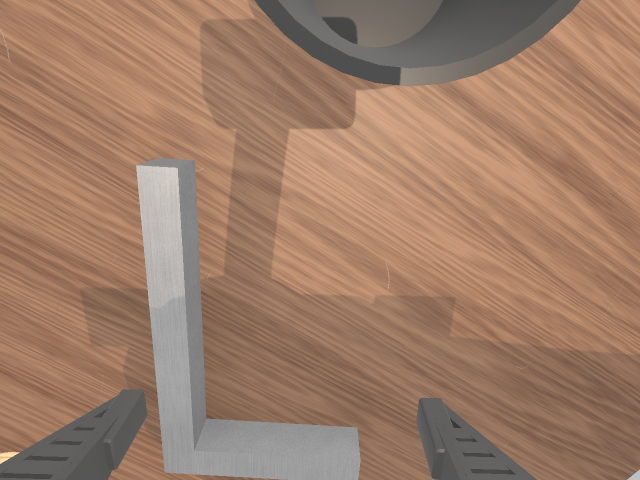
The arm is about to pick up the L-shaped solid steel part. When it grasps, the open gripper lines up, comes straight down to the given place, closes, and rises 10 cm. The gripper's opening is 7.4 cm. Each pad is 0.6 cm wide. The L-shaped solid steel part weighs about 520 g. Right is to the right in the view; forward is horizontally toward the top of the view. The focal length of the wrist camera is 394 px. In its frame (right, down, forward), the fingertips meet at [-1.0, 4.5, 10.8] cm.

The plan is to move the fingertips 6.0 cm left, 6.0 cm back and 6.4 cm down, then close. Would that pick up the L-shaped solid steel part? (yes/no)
yes

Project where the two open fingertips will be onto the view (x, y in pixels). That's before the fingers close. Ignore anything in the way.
[98, 405] and [252, 410]

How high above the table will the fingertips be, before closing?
1.1 cm

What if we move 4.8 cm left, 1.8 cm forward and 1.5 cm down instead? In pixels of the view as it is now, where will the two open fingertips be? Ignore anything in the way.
[0, 317] and [249, 323]

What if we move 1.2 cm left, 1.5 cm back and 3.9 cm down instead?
[165, 359] and [360, 365]

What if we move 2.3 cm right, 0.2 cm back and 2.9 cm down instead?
[251, 348] and [465, 354]

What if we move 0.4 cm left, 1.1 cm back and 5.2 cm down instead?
[195, 332] and [377, 337]

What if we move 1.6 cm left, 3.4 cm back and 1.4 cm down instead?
[132, 455] and [352, 461]

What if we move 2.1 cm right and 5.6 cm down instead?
[257, 304] and [440, 309]

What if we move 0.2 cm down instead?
[149, 398] and [416, 406]
